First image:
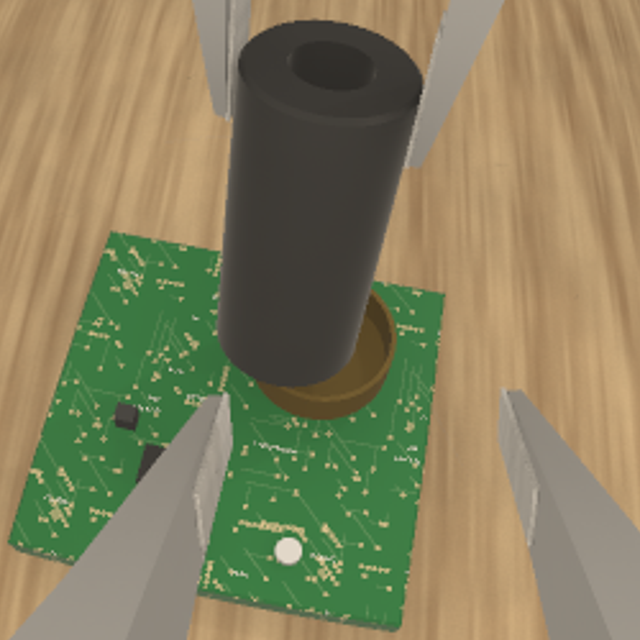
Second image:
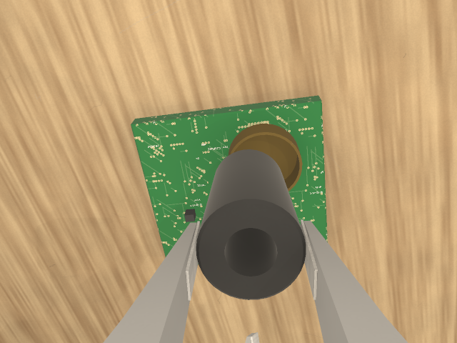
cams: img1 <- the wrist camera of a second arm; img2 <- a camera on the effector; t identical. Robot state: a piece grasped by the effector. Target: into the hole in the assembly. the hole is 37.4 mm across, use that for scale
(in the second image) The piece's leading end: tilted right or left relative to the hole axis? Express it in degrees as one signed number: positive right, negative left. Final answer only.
-1
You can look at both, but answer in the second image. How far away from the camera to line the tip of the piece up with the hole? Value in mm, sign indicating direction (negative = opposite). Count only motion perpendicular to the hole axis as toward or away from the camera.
-5.4
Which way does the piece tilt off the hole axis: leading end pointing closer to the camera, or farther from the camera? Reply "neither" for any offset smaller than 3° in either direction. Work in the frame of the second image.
farther
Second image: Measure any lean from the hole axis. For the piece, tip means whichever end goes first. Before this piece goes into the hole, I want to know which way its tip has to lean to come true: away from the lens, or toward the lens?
Toward the lens
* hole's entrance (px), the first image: (323,333)
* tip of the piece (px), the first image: (287,329)
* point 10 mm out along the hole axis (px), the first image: (326,315)
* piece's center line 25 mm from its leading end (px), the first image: (298,264)
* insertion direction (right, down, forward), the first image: [-0.07, 0.51, 0.86]
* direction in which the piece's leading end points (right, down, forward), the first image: [-0.13, 0.66, 0.74]
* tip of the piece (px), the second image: (248,183)
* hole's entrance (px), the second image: (264,167)
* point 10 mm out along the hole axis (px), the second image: (265,175)
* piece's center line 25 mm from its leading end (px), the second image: (248,198)
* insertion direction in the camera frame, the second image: [0.04, -0.44, 0.90]
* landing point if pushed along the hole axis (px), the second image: (248,177)
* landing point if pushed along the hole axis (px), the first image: (285,342)
